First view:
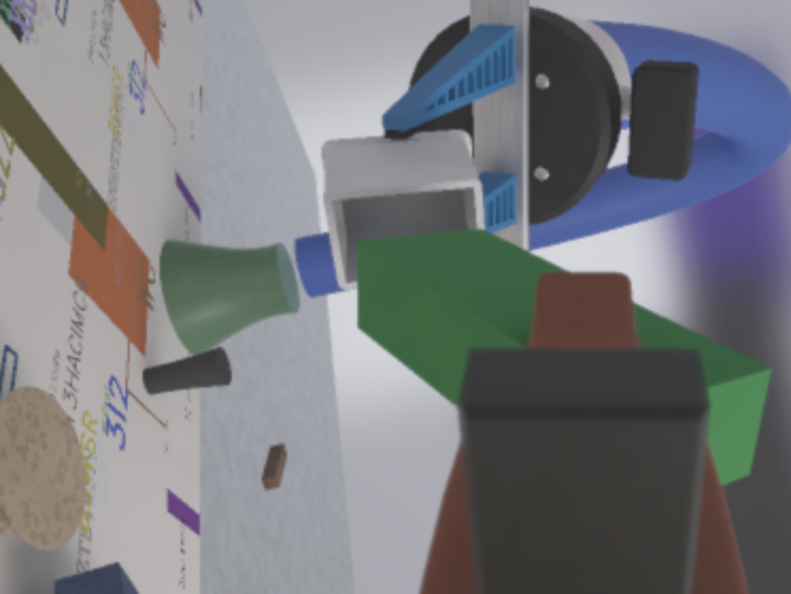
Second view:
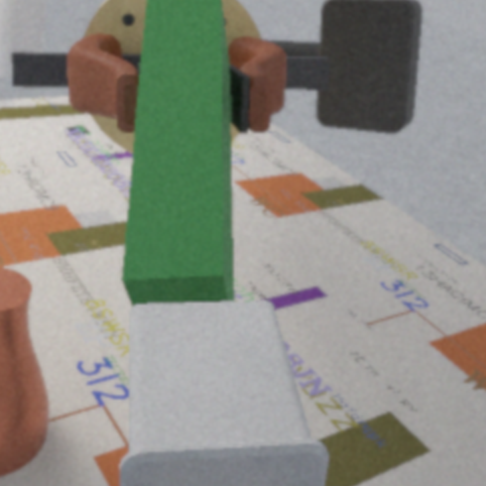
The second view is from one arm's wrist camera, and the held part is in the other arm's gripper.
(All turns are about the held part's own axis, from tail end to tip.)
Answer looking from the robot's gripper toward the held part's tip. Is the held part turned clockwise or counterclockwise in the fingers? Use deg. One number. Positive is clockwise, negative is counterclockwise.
11.0
